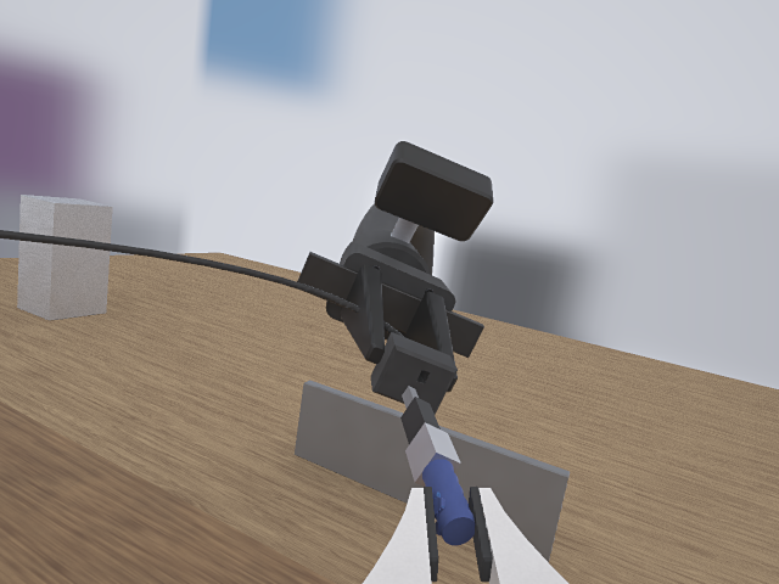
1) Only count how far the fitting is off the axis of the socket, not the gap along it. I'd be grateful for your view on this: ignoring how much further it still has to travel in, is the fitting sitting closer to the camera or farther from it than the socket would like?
closer

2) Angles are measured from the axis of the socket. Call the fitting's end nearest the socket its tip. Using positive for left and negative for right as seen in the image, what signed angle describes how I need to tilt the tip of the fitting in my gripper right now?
-2°

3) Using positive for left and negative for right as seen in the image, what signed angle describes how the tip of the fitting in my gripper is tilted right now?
2°

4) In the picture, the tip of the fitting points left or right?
left

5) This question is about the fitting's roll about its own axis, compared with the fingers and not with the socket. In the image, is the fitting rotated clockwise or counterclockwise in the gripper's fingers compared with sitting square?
clockwise

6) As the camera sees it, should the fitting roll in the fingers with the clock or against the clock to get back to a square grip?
against the clock

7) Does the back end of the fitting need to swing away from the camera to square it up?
No

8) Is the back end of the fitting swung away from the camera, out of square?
Yes

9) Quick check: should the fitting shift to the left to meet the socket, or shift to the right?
It should shift to the right.

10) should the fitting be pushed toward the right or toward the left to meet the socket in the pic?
toward the right
